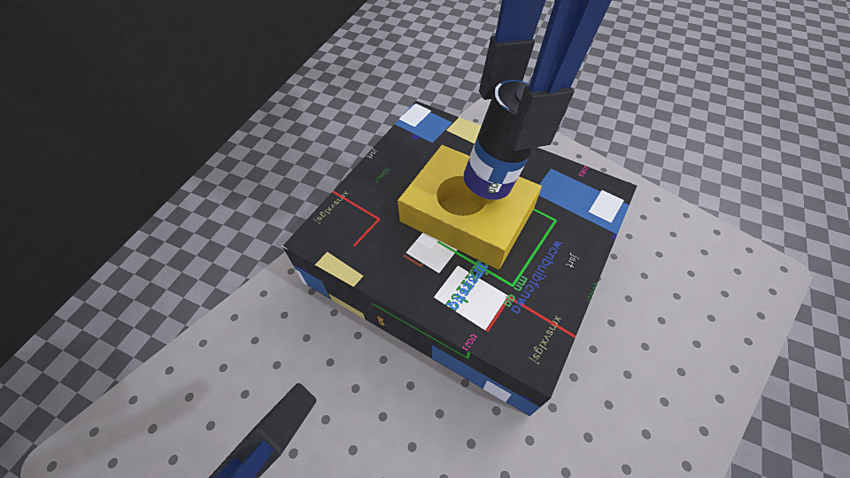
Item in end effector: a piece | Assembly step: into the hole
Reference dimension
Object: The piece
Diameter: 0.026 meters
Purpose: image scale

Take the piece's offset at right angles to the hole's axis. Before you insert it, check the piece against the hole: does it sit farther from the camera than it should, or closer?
Farther

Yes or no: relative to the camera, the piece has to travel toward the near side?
Yes

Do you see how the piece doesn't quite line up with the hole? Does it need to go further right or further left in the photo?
It needs to go further left.

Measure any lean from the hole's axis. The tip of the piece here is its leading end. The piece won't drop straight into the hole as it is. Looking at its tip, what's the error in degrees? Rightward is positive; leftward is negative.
-11°

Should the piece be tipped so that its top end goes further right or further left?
left

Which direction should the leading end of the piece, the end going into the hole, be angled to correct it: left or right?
right

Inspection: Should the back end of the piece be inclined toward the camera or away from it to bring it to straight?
The back end should be inclined 5° toward the camera.

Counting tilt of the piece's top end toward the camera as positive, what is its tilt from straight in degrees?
-5°
